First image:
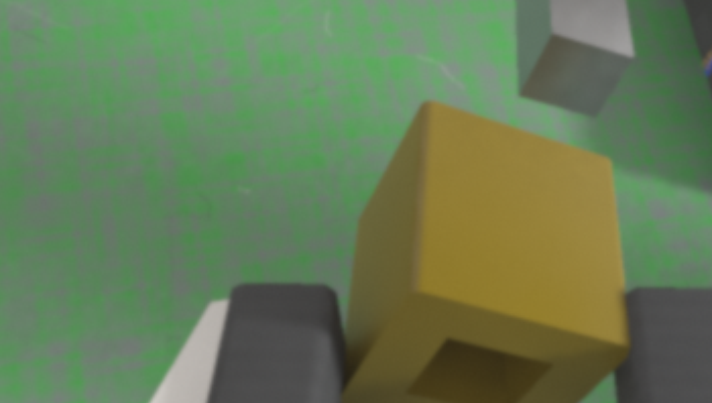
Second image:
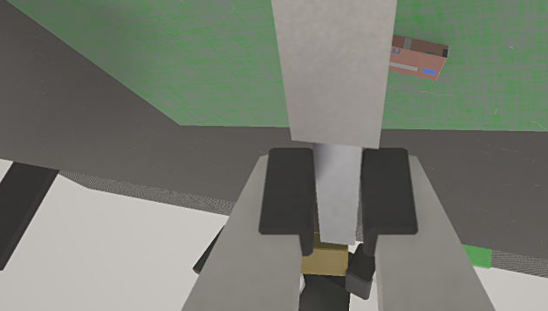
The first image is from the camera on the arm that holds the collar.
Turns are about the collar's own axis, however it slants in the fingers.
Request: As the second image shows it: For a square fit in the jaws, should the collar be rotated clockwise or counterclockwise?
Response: clockwise

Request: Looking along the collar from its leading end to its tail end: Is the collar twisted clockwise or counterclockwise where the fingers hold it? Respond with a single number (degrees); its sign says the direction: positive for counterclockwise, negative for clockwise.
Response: 24

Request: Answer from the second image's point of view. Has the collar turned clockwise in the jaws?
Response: no
